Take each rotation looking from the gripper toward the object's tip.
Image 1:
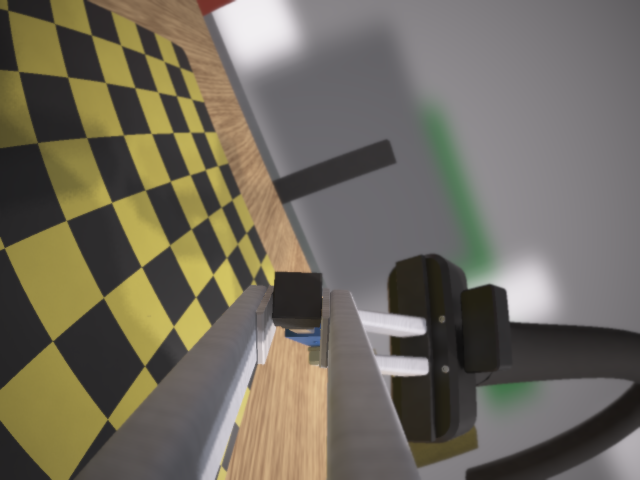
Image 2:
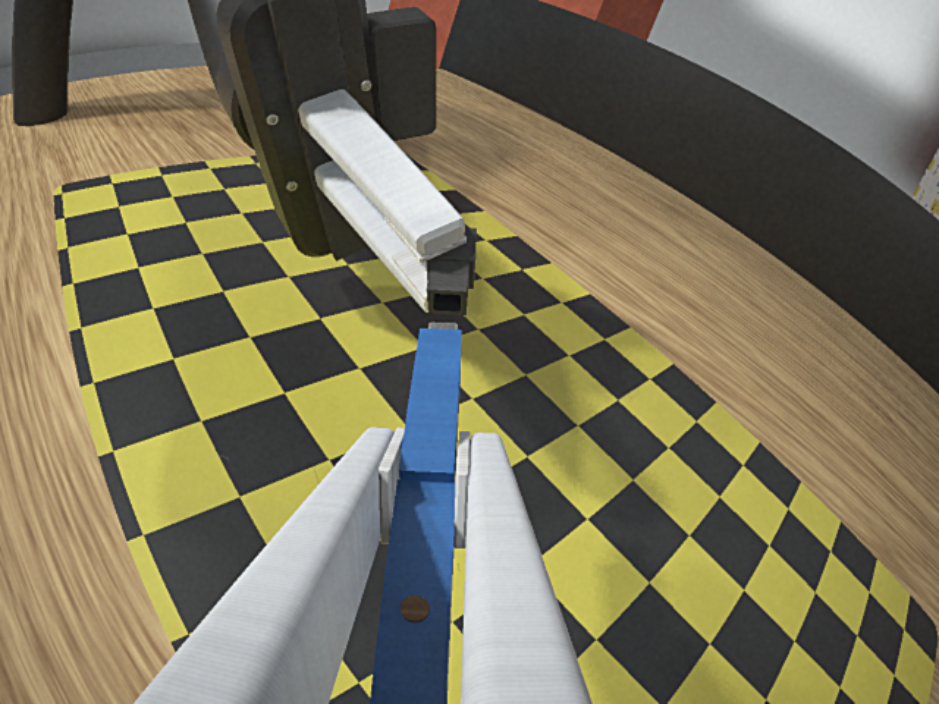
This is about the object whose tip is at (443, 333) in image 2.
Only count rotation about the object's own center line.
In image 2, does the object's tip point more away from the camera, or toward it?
away
